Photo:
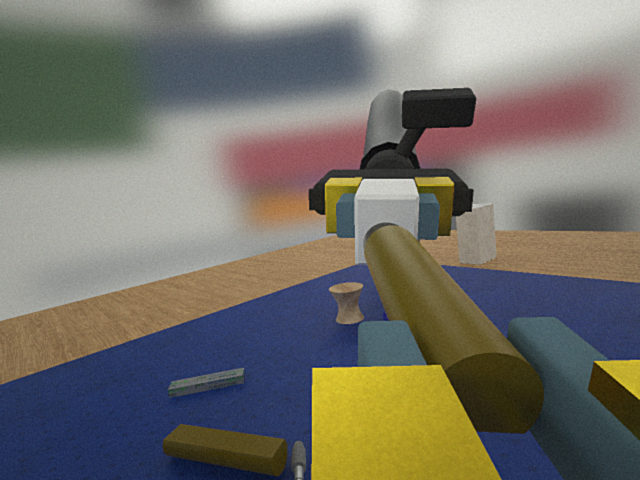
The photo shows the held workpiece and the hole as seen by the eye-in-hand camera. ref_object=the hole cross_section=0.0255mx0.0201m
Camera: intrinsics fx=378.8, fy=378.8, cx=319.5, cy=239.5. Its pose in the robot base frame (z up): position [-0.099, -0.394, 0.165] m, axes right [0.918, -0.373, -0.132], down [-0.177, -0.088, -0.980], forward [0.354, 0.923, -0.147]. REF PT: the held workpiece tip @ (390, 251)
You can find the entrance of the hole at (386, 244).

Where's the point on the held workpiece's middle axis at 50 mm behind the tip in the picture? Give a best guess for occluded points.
(419, 297)
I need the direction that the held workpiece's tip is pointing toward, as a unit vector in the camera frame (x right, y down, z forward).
[-0.02, -0.29, 0.96]
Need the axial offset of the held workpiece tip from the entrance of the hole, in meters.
0.0304 m
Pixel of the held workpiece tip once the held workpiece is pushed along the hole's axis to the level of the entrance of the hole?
(391, 231)
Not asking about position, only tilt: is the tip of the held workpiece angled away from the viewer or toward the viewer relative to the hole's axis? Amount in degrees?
Away, 2°
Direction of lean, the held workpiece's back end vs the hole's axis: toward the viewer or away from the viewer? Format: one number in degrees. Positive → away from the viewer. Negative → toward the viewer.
-2
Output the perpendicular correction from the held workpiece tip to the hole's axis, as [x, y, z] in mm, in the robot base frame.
[-2.2, 2.8, -6.9]
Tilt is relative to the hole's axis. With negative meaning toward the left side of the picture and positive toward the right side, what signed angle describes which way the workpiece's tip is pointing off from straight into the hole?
-11°
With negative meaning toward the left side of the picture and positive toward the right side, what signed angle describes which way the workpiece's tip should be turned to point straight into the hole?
+11°
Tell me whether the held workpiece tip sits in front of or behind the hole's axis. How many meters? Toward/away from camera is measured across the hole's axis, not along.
In front, 0.0074 m
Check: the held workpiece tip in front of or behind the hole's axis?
In front
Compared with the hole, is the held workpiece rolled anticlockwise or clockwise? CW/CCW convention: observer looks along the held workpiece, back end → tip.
Clockwise
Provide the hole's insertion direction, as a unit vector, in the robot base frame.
[0.55, 0.82, 0.15]
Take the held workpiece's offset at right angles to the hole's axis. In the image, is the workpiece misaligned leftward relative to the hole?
No
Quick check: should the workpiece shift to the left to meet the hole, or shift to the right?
It should shift to the left.
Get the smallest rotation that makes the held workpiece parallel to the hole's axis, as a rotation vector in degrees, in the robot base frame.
[1, 1, -11]
